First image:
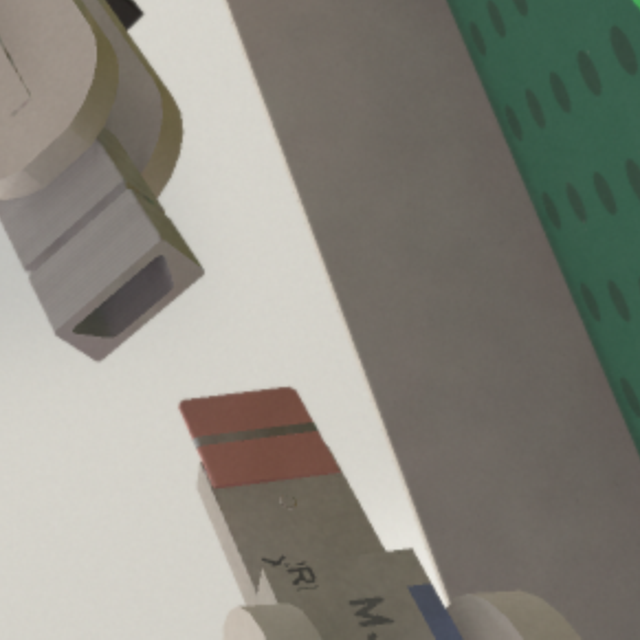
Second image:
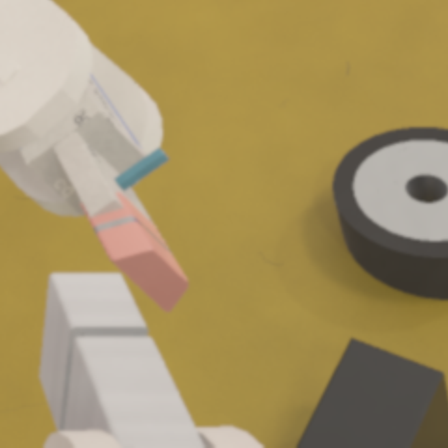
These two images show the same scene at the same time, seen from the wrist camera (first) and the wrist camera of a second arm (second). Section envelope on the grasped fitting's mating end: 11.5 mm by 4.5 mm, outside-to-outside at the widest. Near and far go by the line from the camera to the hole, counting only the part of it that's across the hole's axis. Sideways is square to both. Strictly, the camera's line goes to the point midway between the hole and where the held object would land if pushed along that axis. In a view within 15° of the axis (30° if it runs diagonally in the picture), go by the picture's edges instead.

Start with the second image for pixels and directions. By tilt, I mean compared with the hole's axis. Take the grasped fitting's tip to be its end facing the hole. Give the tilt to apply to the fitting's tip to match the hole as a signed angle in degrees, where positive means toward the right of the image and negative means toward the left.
-2.0°
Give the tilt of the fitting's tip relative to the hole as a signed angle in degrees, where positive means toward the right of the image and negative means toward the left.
+2.0°
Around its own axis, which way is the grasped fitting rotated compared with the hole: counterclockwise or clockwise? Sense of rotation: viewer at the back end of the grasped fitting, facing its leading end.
clockwise
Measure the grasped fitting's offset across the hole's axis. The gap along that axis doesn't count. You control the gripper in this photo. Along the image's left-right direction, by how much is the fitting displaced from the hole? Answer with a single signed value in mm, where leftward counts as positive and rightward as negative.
-9.7 mm
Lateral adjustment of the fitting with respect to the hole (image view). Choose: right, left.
Left
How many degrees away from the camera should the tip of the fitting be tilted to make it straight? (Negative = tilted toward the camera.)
-5.0°
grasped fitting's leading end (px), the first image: [233, 408]
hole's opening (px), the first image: [129, 302]
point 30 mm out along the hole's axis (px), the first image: [280, 567]
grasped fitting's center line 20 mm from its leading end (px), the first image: [323, 594]
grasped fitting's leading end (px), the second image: [155, 277]
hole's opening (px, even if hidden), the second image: [79, 328]
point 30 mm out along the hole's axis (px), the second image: [15, 169]
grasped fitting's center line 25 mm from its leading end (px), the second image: [79, 145]
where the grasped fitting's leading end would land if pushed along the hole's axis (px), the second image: [183, 330]
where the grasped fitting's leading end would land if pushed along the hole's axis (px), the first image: [195, 345]
